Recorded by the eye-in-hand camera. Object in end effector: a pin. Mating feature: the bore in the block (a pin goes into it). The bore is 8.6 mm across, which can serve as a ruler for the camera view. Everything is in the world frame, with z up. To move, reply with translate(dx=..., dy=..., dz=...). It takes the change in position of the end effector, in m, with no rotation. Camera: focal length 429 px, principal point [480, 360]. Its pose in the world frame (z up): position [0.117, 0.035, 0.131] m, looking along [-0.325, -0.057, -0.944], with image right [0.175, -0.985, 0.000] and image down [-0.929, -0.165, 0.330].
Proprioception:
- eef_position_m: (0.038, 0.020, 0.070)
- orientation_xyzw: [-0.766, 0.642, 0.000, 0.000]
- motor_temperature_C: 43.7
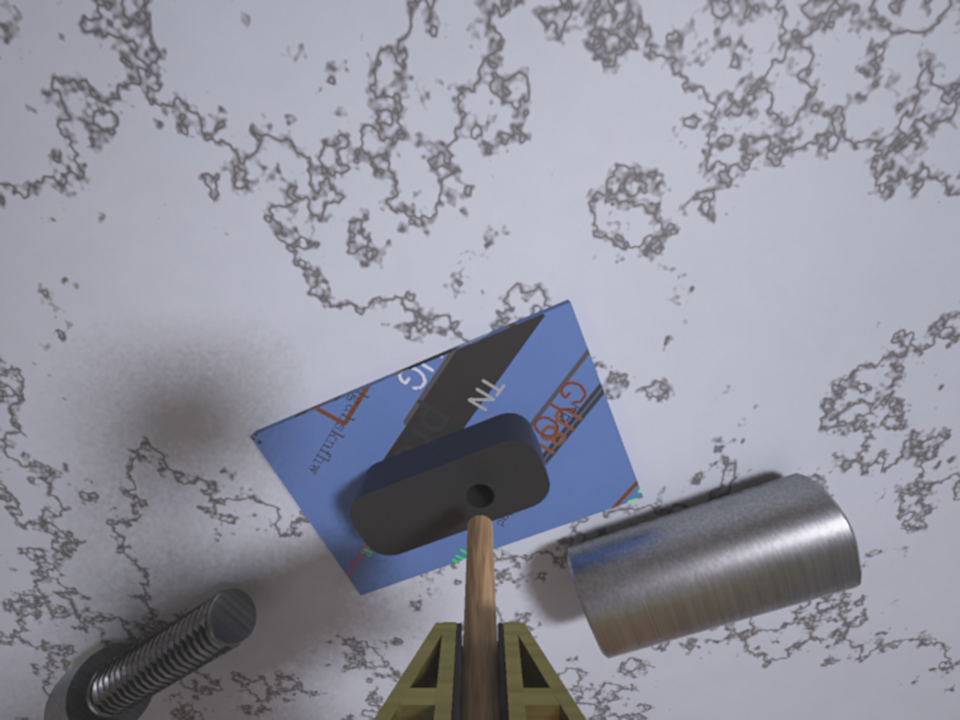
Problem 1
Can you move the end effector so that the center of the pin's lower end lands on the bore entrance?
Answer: translate(dx=0.001, dy=0.000, dz=-0.012)
